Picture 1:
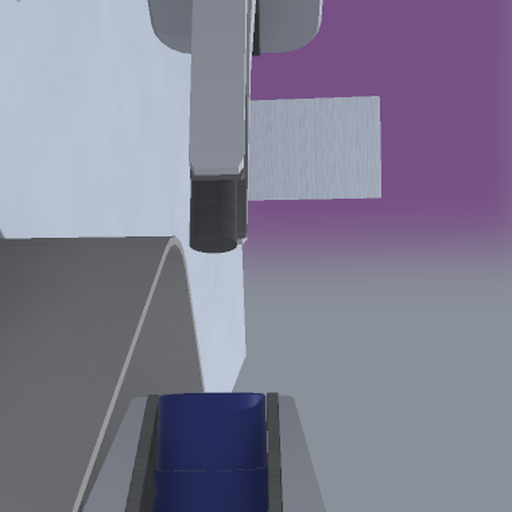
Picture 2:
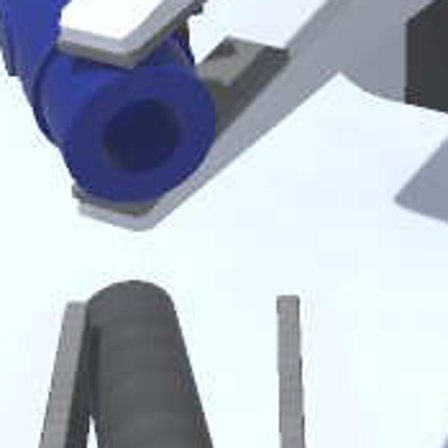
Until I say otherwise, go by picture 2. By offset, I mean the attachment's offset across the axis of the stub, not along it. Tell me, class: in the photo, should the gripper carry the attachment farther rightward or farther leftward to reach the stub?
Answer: It should carry it farther leftward.
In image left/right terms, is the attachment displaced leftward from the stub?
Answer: No
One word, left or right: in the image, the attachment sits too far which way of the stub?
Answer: right
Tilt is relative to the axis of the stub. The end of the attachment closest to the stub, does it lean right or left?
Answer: It leans right.
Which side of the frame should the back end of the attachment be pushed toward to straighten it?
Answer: Right
